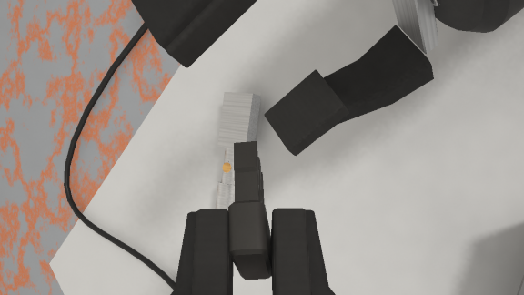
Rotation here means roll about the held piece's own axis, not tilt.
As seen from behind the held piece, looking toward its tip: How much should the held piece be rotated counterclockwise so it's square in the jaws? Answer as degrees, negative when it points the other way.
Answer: -6

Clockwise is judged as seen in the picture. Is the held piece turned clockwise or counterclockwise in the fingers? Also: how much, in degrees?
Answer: Counterclockwise, 6°

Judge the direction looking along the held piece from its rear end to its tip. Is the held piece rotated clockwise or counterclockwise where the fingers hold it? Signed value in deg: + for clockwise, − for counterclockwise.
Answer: -6

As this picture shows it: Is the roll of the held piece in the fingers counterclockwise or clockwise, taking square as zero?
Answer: Counterclockwise
